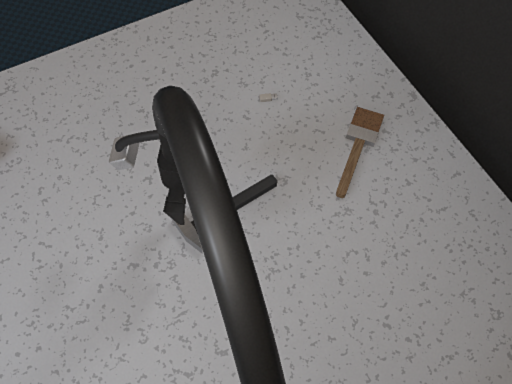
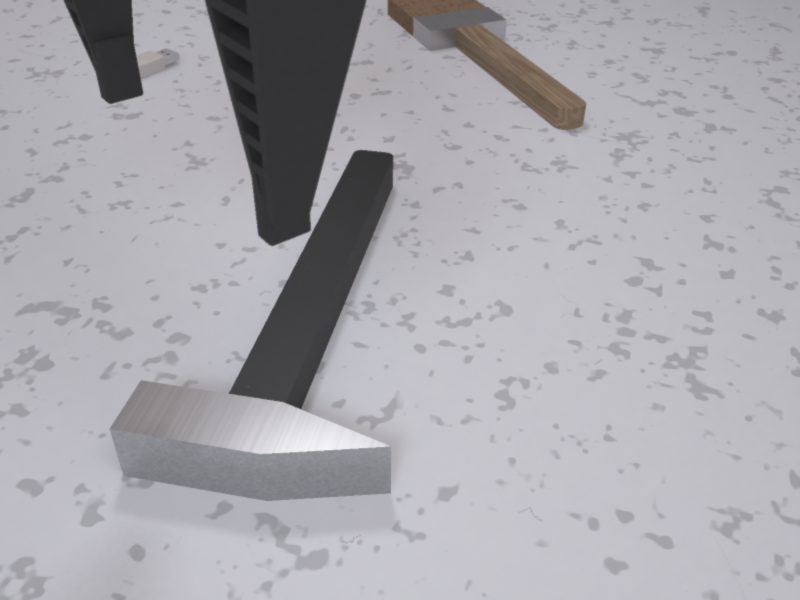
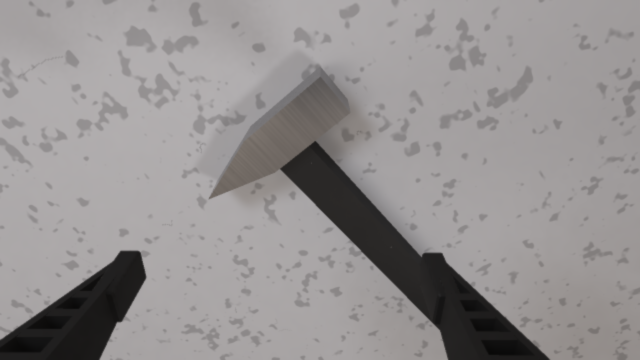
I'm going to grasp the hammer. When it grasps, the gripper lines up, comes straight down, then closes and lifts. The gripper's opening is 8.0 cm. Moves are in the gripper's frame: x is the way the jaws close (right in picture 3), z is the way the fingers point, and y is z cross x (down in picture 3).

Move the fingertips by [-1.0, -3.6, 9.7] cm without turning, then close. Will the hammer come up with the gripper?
No
